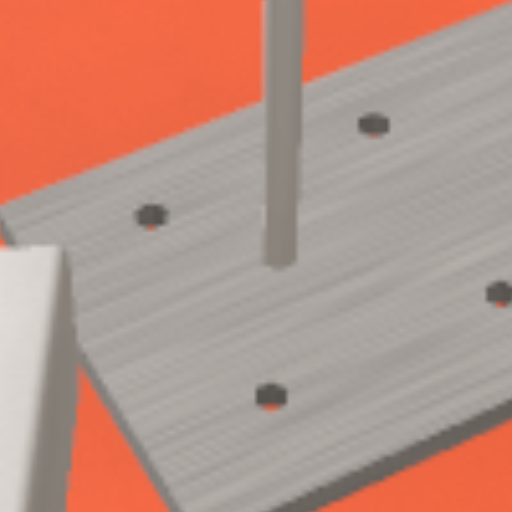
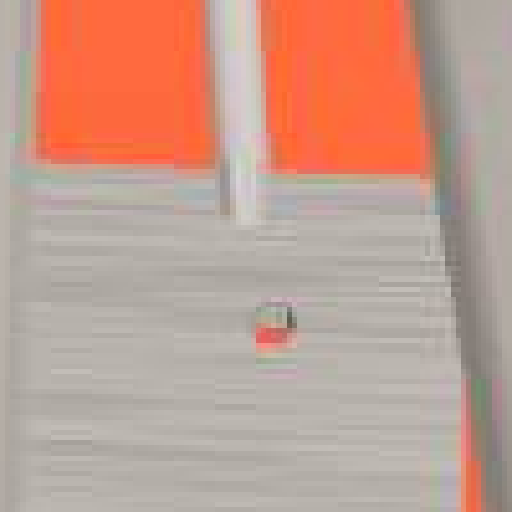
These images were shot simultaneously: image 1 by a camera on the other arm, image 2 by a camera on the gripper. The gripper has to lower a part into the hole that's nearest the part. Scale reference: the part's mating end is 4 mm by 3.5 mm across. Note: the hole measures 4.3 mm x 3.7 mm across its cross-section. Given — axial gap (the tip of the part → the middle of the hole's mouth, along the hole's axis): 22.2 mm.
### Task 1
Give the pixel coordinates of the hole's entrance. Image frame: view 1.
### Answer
x=271, y=396
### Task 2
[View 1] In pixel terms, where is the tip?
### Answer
x=279, y=258
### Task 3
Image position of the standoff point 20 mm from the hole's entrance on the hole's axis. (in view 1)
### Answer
x=273, y=284
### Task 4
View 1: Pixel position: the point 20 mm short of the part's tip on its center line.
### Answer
x=282, y=133
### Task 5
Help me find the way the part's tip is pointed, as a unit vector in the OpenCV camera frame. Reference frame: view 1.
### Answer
[-0.04, 0.75, 0.66]
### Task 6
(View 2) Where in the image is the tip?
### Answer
x=246, y=204
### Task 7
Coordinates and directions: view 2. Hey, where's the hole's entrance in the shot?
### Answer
x=272, y=323
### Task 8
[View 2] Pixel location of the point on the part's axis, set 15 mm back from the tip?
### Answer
x=238, y=106
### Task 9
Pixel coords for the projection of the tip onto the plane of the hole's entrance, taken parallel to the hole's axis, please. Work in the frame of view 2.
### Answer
x=253, y=339
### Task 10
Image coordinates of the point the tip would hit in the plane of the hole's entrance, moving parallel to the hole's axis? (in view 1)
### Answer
x=276, y=382
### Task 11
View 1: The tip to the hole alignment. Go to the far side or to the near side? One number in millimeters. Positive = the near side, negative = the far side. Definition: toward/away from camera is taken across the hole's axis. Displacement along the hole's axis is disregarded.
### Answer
+1.9
